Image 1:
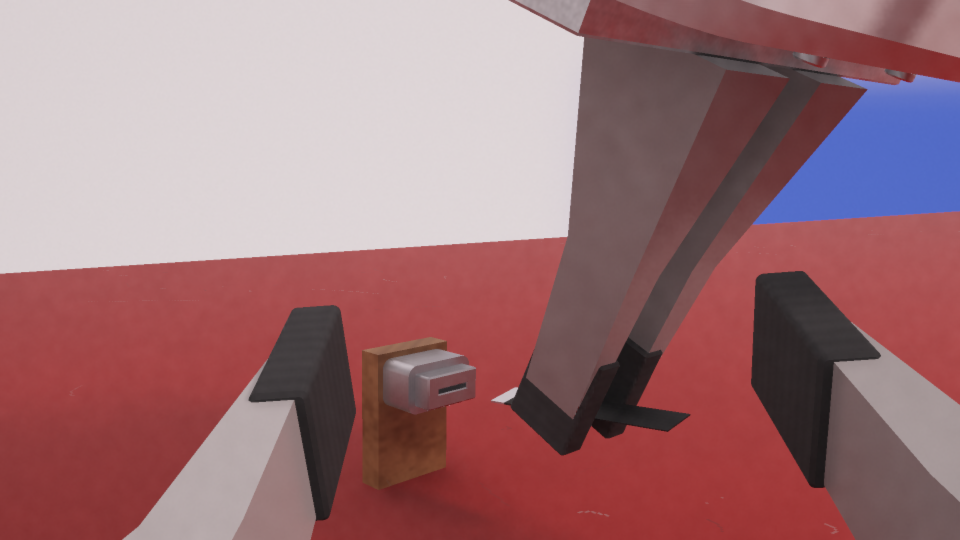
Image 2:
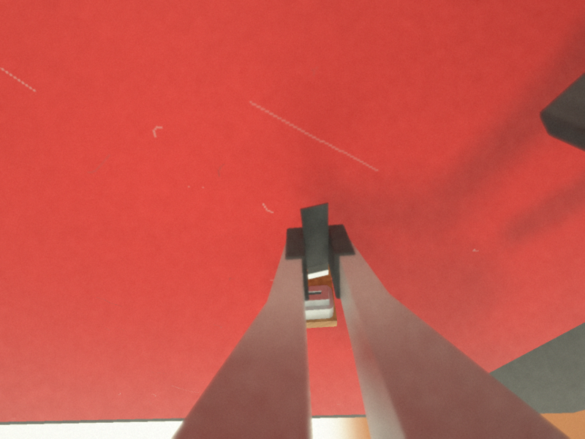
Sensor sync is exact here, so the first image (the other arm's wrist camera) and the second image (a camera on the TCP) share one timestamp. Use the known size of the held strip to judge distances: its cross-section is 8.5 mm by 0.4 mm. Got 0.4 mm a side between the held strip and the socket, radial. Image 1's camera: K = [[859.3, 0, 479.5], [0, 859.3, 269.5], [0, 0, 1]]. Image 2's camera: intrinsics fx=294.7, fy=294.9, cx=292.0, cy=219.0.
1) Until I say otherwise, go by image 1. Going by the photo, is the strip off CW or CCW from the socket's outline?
It's off 9° CCW.

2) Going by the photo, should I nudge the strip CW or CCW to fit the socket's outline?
Nudge it 9° CW.

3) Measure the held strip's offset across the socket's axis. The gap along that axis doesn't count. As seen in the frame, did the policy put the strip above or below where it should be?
Above

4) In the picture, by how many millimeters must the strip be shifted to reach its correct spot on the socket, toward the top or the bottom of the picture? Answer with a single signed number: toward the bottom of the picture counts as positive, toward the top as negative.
+2.0 mm

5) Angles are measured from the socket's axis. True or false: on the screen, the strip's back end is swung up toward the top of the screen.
True

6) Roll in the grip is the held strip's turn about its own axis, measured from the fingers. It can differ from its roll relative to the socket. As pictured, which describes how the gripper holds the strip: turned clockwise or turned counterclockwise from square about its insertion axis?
It's held turned counterclockwise from square.

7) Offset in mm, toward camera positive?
4.1 mm

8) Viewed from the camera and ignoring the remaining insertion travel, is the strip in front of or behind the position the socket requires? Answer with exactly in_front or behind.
in_front
